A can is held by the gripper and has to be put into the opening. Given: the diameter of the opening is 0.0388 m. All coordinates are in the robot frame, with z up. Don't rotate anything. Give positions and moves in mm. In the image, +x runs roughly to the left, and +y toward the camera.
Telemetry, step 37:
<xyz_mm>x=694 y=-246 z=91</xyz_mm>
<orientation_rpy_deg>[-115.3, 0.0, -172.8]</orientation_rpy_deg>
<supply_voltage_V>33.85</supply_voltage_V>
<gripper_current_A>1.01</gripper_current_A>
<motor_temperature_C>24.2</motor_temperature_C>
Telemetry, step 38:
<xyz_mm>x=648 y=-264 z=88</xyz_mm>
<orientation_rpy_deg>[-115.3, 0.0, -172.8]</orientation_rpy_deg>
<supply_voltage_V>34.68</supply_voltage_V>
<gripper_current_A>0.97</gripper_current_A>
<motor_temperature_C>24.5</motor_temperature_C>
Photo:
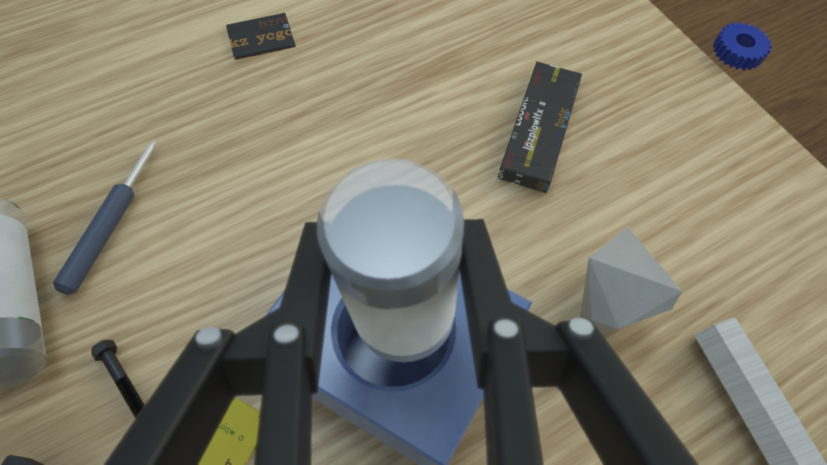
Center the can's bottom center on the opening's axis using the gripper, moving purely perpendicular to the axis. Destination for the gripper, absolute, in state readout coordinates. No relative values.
x=651 y=-261 z=88
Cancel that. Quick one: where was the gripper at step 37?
x=694 y=-246 z=91
